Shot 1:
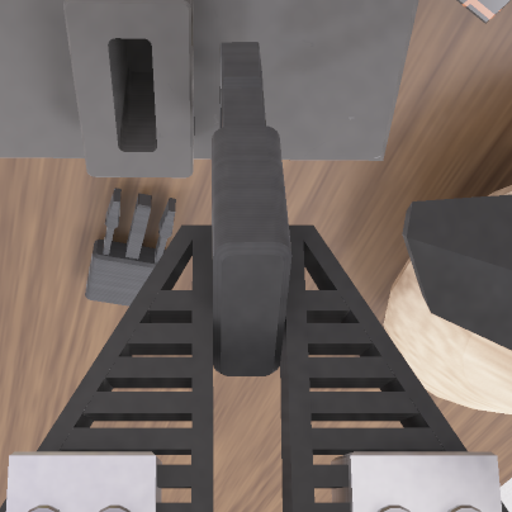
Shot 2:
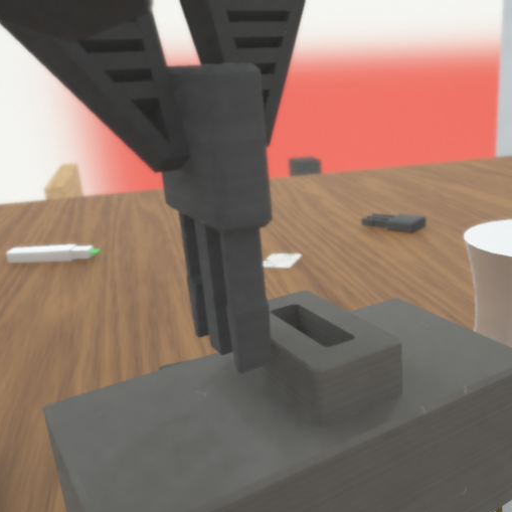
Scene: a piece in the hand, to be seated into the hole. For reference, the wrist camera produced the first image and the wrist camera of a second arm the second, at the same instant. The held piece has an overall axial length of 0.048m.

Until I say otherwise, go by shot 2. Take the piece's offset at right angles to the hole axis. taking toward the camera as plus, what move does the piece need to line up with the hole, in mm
-8.7 mm
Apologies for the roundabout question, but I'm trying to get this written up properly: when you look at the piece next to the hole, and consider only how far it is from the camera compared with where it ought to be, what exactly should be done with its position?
Move it farther from the camera
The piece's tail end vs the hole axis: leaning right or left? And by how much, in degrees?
Left, 0.3°
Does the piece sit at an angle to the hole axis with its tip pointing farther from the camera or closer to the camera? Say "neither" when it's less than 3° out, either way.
neither
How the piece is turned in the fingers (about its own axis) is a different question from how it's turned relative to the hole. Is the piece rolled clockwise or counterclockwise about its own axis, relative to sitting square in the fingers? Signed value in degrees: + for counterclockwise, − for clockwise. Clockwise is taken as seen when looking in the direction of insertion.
0.6
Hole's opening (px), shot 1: x=134, y=98
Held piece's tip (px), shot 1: x=238, y=95
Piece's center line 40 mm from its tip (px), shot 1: x=247, y=276
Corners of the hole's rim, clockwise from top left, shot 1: x=107, y=38, x=151, y=38, x=157, y=152, x=118, y=151
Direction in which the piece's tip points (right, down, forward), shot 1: [0.00, -0.76, 0.65]
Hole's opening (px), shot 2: x=310, y=323
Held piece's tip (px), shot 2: x=231, y=347
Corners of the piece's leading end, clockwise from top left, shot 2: x=194, y=334, x=224, y=325, x=273, y=362, x=240, y=374
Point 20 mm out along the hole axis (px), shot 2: x=303, y=224
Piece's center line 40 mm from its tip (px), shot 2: x=204, y=116
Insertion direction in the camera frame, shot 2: [0.04, 0.95, 0.32]
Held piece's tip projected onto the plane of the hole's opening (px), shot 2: x=232, y=351
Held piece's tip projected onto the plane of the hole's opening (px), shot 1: x=238, y=93
